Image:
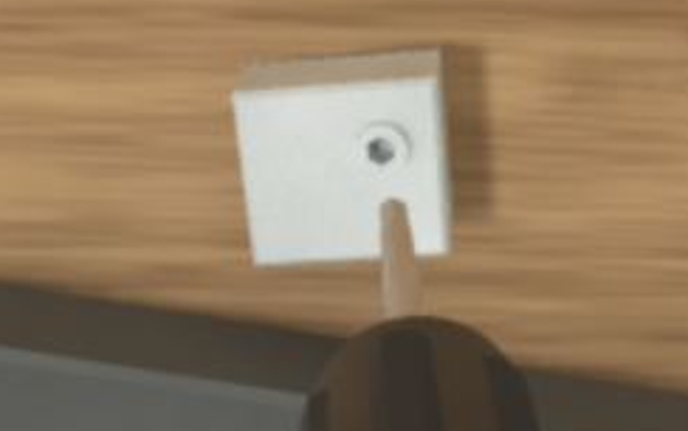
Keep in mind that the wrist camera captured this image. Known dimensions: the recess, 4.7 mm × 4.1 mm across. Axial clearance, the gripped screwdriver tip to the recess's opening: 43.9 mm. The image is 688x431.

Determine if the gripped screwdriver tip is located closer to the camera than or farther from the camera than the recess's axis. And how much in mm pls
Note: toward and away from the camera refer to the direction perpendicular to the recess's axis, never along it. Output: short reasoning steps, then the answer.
Tip at (393, 211), recess at (380, 151)
Gap along the axis ≈ 43.9 mm
Pushed straight in, it lands at (409, 109)
Its miss has a component of 45.8 px closer to the camera
Scale that way ≈ 6.45 px/mm
Offset = 45.8 / 6.45 = 7.1 mm
So: Closer, 7.1 mm
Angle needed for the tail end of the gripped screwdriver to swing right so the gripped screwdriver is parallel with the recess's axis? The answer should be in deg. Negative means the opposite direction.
-4
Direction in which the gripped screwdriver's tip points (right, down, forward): [-0.01, -0.44, 0.90]
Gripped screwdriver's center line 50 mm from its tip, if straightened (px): (367, 372)
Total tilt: 7 degrees
